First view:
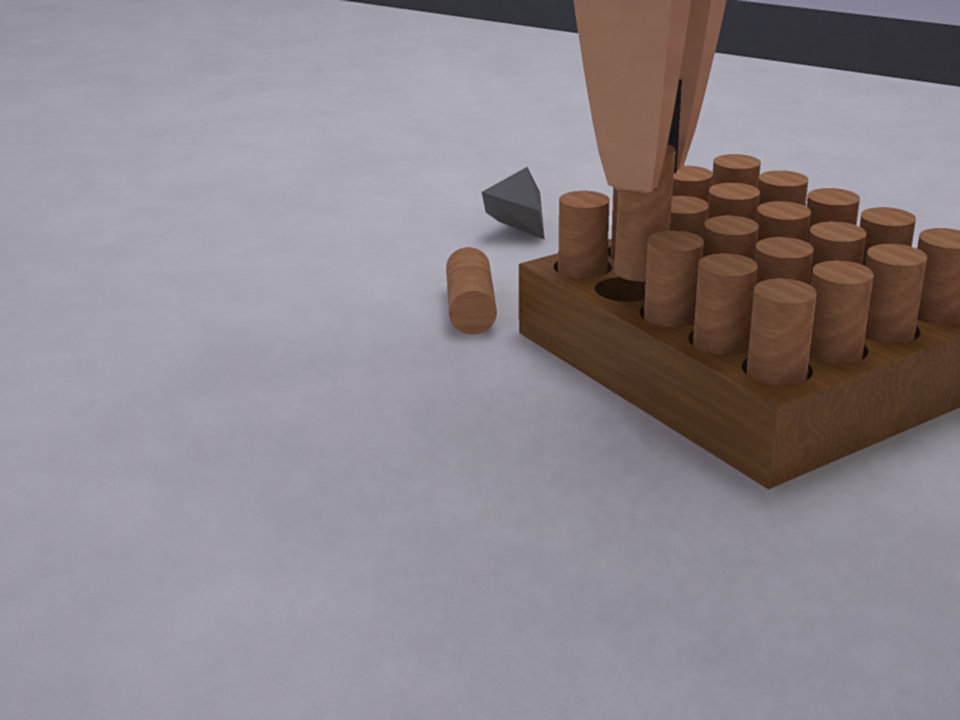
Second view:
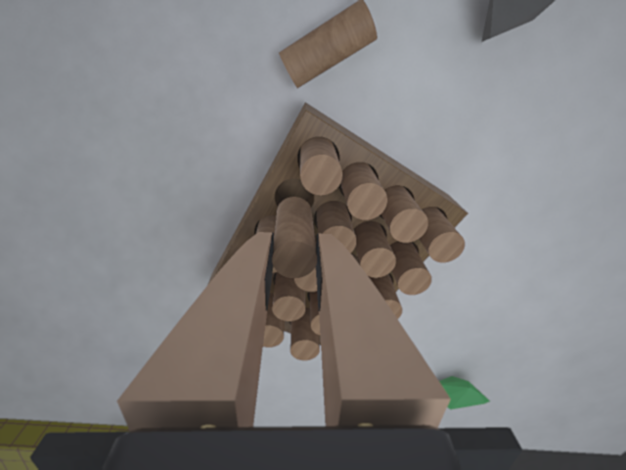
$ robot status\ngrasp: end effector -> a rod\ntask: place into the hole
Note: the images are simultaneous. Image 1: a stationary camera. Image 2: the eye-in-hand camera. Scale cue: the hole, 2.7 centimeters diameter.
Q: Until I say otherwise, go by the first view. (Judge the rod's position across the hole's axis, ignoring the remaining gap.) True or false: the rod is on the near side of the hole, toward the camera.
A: True

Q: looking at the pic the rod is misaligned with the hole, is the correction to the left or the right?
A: to the left

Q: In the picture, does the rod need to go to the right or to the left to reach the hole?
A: It needs to go to the left.

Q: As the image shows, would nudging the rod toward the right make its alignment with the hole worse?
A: Yes
